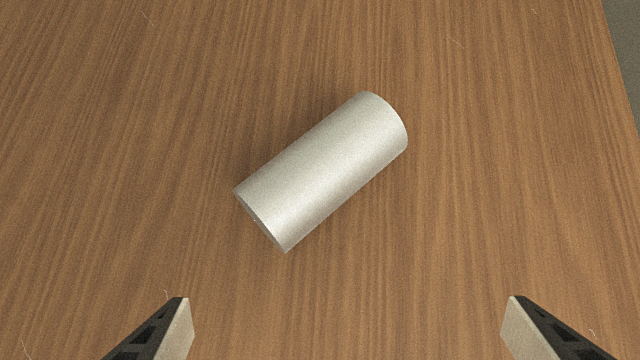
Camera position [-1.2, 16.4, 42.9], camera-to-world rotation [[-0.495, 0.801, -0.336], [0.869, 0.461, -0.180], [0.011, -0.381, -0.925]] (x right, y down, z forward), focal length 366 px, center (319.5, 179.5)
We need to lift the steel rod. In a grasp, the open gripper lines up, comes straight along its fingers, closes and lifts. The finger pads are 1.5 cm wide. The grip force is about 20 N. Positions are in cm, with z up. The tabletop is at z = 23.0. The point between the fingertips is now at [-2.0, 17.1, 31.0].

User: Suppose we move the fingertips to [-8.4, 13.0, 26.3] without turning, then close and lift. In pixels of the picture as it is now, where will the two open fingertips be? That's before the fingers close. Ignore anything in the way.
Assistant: [232, 159] and [421, 159]

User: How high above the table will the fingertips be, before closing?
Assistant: 3.3 cm

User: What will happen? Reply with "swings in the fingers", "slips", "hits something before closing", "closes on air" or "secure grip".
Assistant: slips

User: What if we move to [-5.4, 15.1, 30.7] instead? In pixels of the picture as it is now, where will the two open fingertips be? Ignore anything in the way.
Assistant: [208, 200] and [477, 199]

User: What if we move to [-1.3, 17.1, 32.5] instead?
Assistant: [156, 342] and [519, 340]

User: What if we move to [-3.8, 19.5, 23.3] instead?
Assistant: [301, 315] and [489, 314]

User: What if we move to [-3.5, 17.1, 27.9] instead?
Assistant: [240, 284] and [478, 283]

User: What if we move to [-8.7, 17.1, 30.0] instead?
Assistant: [304, 160] and [546, 160]

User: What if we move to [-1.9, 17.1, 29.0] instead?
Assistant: [207, 322] and [475, 321]

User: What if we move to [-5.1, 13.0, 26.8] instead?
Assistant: [189, 211] and [396, 210]
